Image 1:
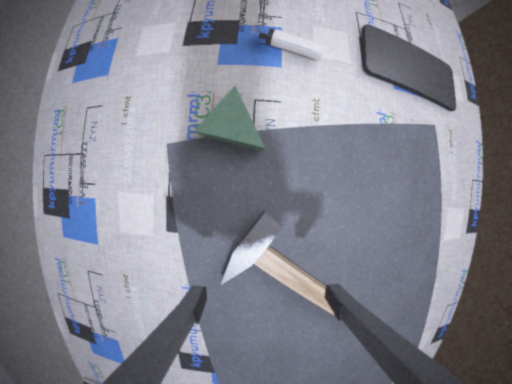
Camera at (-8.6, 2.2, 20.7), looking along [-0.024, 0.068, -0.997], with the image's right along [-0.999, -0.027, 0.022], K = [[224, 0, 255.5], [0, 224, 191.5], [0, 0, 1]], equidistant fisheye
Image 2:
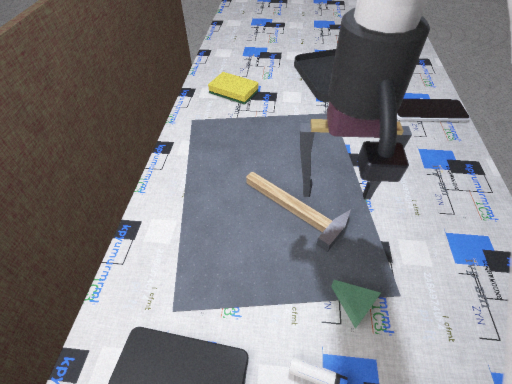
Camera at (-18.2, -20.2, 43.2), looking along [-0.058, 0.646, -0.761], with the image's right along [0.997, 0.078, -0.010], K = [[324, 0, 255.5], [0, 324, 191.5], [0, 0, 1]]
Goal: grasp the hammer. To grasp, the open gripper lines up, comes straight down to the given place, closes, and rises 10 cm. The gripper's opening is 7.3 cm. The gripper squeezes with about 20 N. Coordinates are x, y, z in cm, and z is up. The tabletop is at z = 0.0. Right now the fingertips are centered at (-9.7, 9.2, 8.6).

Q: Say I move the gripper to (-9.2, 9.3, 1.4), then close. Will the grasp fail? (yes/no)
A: no
